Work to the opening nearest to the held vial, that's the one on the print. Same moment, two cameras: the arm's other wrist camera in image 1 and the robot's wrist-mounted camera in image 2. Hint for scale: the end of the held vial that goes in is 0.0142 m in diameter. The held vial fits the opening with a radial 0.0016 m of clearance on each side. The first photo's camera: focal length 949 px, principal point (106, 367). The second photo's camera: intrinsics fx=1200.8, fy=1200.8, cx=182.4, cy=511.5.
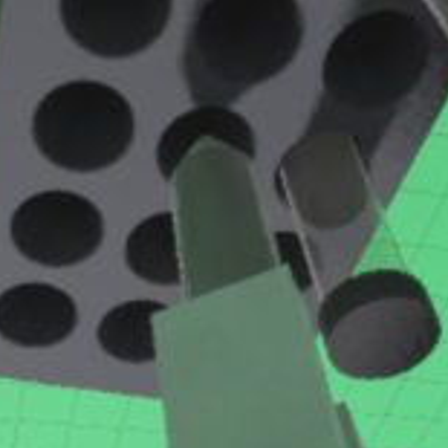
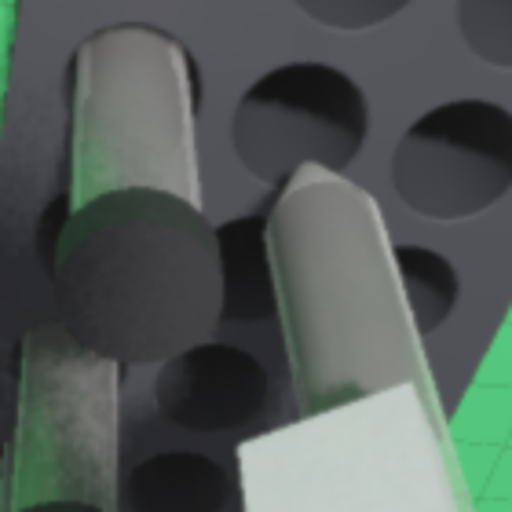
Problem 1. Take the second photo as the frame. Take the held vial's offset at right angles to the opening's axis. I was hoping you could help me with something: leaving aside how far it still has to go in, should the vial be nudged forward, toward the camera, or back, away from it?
forward
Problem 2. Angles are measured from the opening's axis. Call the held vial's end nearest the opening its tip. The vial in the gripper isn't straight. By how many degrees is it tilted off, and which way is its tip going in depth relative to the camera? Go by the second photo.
3°, tip toward the camera
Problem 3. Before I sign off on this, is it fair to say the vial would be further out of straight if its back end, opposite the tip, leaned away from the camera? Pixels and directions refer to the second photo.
Yes
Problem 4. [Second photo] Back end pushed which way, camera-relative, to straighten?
Toward the camera.
